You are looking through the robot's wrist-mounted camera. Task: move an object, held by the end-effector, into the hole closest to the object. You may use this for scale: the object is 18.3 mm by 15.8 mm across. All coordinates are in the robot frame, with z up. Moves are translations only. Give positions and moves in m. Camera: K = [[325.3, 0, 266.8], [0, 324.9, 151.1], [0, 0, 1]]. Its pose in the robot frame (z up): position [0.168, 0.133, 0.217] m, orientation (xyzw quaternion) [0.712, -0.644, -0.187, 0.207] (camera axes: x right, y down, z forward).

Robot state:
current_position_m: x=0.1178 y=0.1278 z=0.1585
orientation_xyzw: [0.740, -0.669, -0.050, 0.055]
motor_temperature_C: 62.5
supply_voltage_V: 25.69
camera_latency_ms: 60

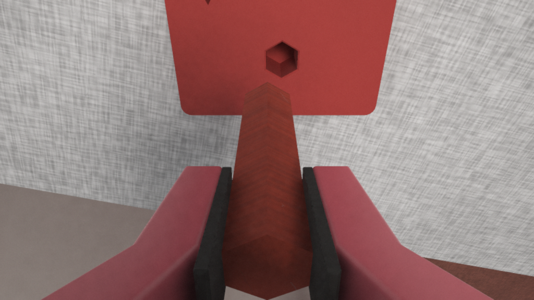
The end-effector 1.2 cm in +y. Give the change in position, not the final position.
x=0.0000 y=0.0120 z=0.0000
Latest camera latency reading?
60 ms
